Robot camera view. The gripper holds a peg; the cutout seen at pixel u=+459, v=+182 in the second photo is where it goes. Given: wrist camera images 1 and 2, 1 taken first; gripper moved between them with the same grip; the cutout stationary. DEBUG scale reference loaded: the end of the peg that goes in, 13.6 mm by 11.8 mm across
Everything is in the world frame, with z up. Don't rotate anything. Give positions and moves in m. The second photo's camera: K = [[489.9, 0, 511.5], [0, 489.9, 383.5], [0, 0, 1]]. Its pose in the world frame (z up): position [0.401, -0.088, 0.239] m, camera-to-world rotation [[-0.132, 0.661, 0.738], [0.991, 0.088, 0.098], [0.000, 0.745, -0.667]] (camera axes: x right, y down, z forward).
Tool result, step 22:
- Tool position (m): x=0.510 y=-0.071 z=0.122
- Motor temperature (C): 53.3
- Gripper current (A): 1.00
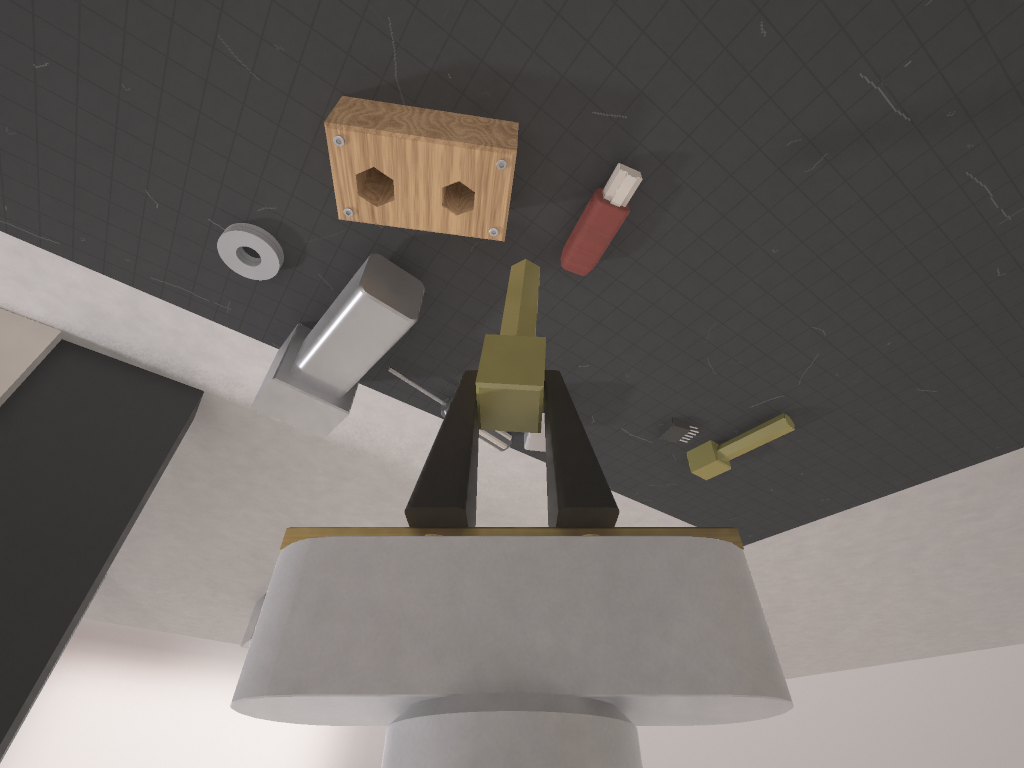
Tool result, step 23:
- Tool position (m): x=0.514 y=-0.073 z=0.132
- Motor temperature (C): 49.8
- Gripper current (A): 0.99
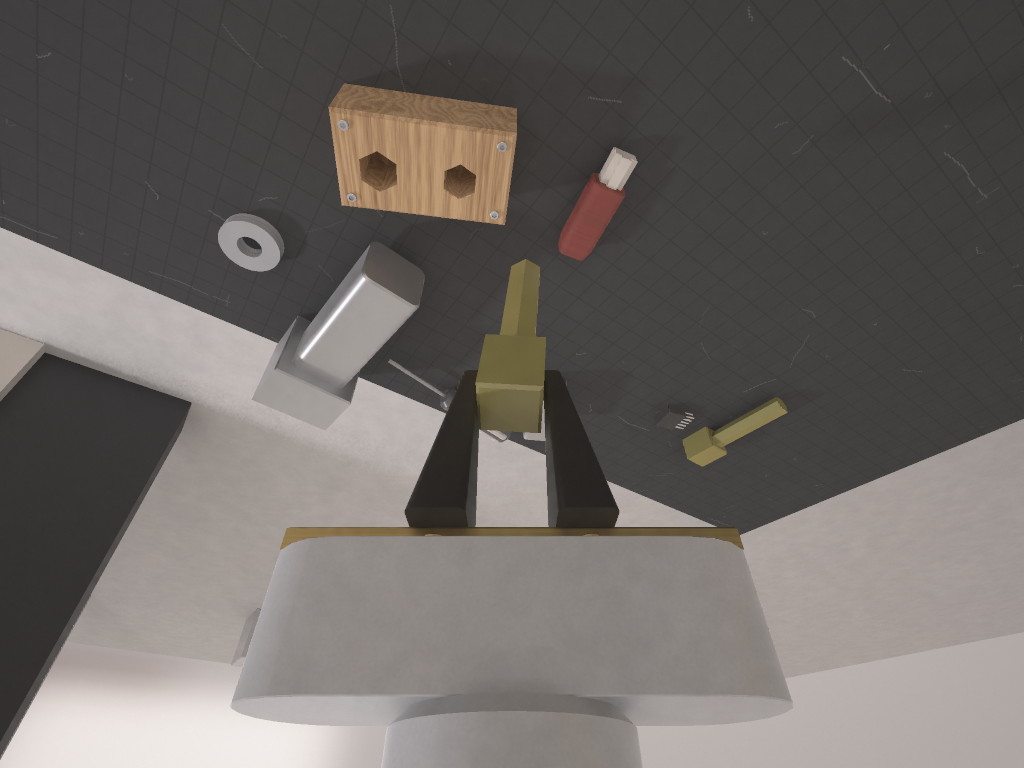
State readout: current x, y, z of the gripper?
x=0.514 y=-0.073 z=0.132
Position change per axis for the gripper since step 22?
x=0.004 y=-0.002 z=0.010
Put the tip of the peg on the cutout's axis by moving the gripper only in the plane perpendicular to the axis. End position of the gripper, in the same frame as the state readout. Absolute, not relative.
x=0.499 y=-0.104 z=0.132
